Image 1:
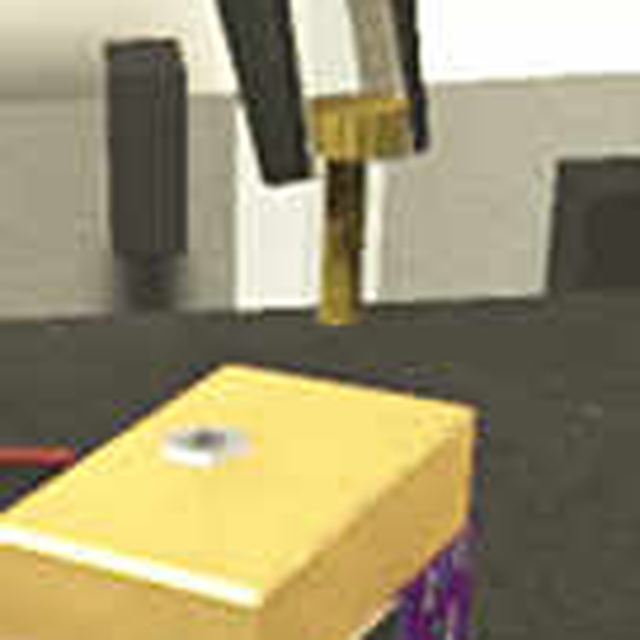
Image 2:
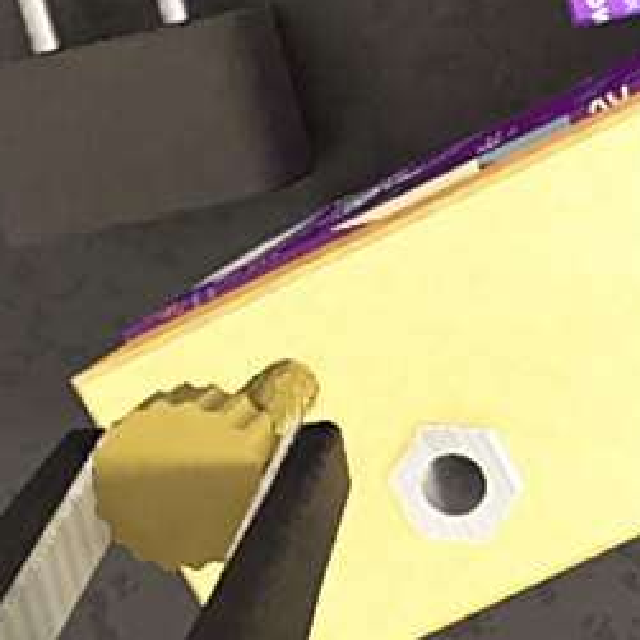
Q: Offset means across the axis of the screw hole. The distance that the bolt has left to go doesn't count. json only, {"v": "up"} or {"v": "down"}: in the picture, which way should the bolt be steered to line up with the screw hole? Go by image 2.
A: {"v": "down"}

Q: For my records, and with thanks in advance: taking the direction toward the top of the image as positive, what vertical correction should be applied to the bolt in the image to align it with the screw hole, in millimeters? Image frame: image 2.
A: -16.2 mm

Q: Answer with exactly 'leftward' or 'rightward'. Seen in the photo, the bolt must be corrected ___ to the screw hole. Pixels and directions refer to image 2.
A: rightward

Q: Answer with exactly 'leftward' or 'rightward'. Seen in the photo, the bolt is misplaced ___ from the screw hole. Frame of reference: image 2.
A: leftward

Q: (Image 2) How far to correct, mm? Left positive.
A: -10.0 mm
